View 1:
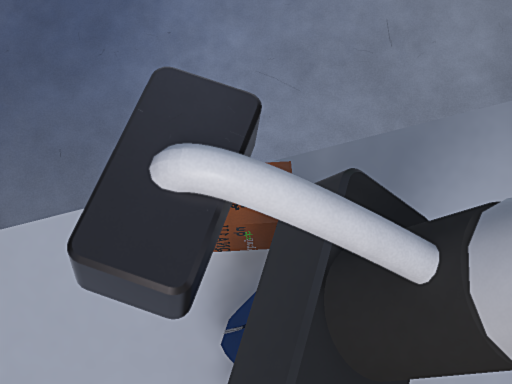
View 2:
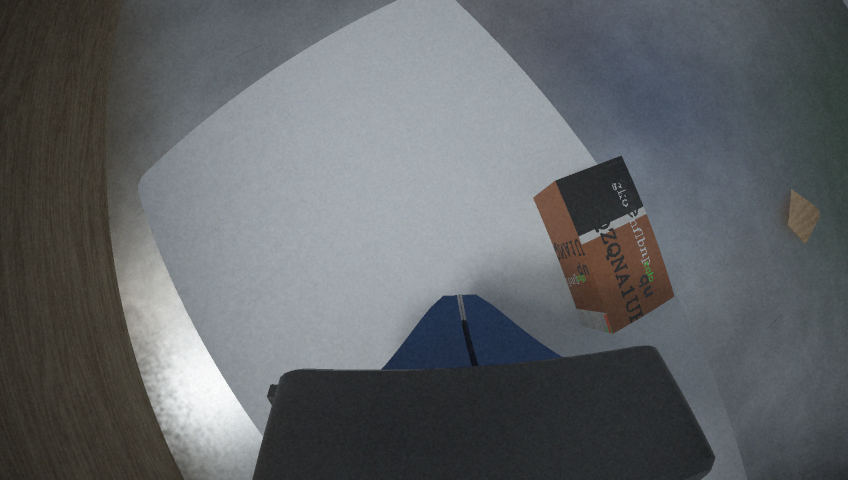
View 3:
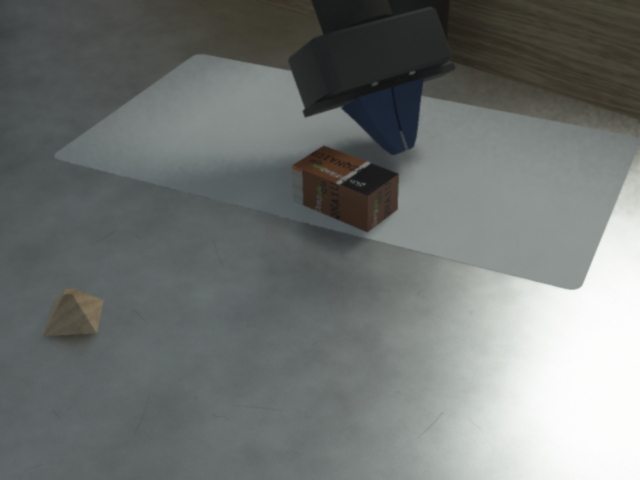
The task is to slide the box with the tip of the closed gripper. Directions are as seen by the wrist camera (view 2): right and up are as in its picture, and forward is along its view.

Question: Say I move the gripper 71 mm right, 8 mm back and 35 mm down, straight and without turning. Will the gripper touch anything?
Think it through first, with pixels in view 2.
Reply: Path of the gripper's tip: [458, 305] to [610, 377]
Height above the table: 12 mm to 17 mm
Nothing is in the way.
Answer: No.
